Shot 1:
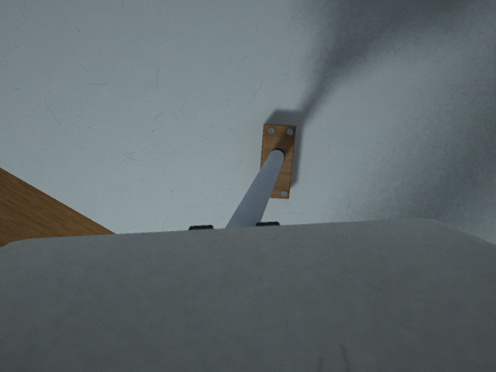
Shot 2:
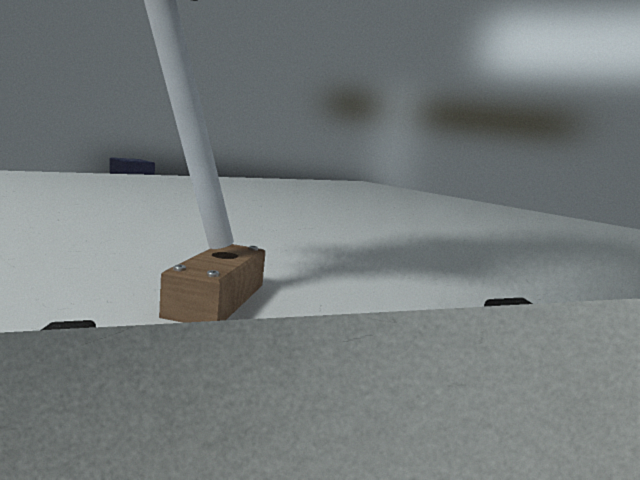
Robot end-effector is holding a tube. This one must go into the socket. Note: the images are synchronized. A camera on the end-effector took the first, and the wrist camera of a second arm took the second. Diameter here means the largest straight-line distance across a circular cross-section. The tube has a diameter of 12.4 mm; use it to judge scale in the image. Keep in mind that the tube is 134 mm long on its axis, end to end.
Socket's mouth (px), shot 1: (278,155)
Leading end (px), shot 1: (276,157)
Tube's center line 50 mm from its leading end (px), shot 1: (266,178)
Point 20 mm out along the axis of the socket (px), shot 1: (281,158)
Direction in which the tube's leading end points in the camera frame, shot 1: [0.24, -0.38, 0.89]
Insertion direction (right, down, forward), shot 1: [-0.01, -0.22, 0.98]
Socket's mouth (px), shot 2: (225,255)
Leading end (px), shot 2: (221,243)
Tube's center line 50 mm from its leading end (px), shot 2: (196,143)
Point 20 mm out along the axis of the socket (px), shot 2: (228,216)
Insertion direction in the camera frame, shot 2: [-0.12, 0.97, 0.21]
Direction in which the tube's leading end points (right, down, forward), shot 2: [0.15, 0.92, 0.35]
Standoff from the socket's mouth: 5.8 mm
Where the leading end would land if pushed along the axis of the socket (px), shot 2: (220,255)
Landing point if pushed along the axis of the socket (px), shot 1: (275,156)
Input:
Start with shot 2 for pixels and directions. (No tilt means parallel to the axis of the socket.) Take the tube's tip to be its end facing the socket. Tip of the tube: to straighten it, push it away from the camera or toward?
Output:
Toward
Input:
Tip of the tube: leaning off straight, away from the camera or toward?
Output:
Away
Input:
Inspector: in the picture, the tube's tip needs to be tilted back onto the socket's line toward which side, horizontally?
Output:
Left
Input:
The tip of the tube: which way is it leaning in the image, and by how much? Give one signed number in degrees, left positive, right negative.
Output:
-16.9°
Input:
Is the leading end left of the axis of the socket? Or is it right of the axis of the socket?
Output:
Left
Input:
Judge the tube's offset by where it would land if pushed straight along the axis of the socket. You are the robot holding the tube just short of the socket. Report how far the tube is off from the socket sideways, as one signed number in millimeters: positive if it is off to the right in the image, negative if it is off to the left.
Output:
-2.2 mm
